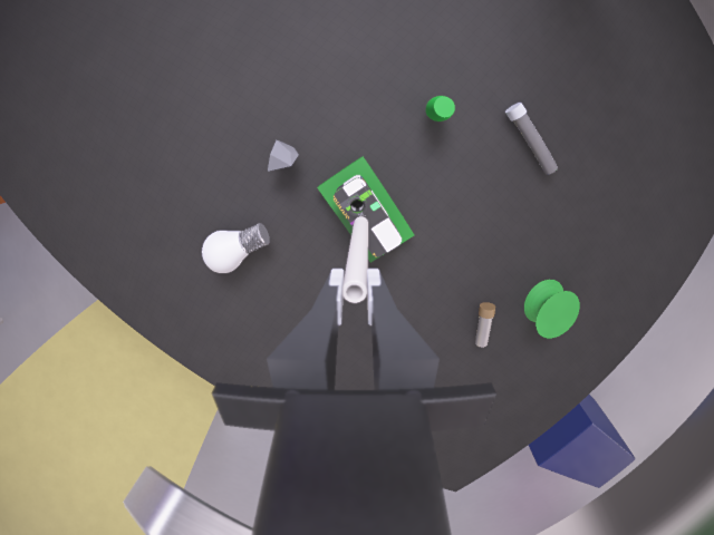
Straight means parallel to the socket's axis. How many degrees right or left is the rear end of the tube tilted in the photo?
2° left.

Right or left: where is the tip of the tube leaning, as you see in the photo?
right

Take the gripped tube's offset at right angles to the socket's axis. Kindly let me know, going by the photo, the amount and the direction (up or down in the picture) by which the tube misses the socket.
Down, 12.1 mm

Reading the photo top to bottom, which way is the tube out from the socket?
Toward the bottom

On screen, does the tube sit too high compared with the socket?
No

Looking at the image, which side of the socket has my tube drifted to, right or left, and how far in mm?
Right, 3.6 mm

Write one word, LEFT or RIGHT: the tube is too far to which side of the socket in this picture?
RIGHT

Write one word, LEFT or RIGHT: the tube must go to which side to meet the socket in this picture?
LEFT
